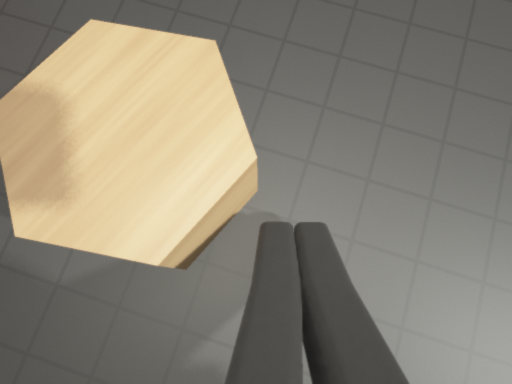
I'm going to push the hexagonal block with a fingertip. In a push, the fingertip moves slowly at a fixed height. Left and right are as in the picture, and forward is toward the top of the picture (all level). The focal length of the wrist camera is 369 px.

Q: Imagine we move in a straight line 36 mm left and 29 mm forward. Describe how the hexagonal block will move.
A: It slides, and turns counterclockwise by about 15° (seen from above).

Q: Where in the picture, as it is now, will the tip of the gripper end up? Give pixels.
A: [178, 154]

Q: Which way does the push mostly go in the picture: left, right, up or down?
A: left
